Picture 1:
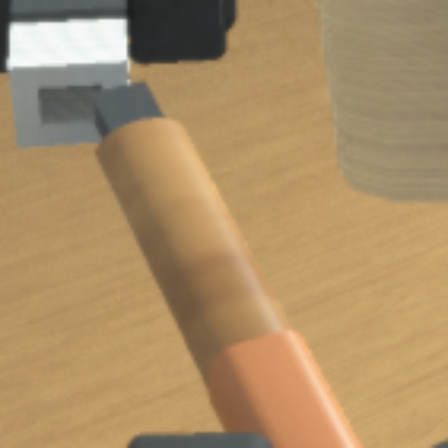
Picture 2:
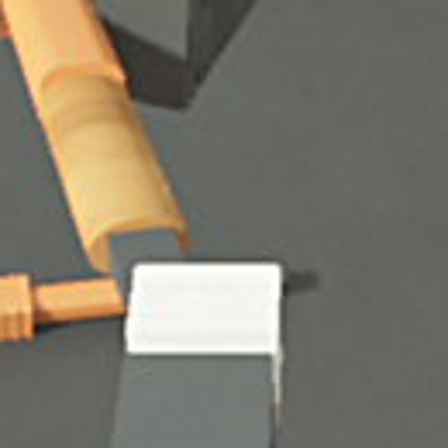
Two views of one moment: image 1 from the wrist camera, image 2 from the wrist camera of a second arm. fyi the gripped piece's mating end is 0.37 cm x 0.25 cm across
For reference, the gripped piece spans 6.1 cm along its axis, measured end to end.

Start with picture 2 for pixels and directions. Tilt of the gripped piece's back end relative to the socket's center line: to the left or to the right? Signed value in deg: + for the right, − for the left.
-15

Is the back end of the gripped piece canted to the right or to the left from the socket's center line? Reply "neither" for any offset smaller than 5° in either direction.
Left

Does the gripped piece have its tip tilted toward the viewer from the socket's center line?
Yes

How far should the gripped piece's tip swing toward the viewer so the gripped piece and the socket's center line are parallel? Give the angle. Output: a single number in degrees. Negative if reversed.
-9

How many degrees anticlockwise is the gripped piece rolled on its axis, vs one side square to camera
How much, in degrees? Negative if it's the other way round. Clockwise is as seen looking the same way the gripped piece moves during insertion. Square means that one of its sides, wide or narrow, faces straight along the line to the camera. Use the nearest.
15

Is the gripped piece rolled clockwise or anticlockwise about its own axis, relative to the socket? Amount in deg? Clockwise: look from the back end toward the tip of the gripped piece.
0°

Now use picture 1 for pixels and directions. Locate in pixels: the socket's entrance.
(71, 104)

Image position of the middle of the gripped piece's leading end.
(118, 99)

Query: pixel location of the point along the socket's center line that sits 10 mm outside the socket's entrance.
(71, 189)

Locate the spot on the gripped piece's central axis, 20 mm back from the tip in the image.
(219, 297)

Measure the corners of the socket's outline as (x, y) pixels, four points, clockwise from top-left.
(37, 88), (102, 84), (105, 120), (41, 124)

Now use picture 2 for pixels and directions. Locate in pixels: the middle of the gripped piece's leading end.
(154, 286)

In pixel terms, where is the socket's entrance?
(210, 312)

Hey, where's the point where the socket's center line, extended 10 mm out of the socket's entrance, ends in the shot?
(219, 209)

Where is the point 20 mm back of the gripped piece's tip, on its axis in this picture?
(97, 138)

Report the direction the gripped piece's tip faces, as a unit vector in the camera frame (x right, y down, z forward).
[0.27, 0.44, -0.86]

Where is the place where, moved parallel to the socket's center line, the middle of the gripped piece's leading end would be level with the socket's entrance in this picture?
(152, 299)

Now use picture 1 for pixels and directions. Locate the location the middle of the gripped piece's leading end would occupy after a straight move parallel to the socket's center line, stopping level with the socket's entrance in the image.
(118, 90)

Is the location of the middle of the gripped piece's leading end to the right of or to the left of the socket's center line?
Right
